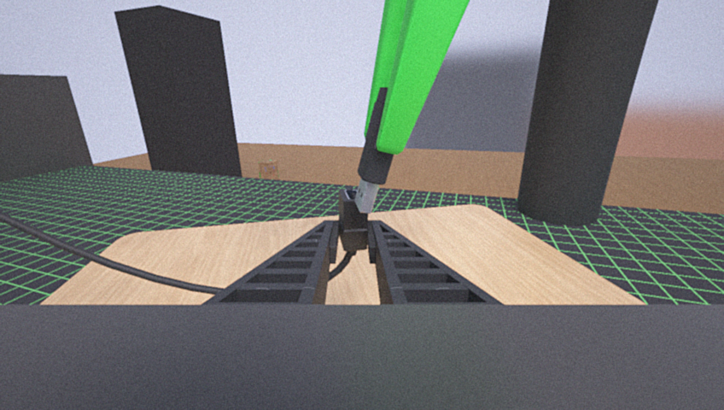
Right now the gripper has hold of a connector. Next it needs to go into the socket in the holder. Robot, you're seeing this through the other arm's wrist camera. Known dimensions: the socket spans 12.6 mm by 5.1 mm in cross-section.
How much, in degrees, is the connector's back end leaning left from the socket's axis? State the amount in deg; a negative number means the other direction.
-14
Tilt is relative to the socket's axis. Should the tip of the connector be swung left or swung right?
It should be swung right.
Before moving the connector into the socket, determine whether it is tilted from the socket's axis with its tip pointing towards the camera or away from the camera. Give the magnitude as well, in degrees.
Towards, 2°
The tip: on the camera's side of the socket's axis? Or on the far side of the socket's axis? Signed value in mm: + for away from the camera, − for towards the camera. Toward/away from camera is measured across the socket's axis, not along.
-18.4
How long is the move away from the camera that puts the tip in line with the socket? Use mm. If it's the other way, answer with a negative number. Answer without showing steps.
+18.4
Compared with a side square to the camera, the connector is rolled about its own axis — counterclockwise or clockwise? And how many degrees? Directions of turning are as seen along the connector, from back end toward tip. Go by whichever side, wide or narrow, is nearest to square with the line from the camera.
Counterclockwise, 16°
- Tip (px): (362, 207)
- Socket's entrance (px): (352, 194)
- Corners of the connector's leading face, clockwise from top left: (354, 201), (364, 203), (370, 214), (359, 212)
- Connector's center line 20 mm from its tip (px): (376, 158)
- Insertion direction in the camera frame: [-0.01, 0.94, 0.33]
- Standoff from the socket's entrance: 0.7 mm
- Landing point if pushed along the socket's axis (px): (362, 209)
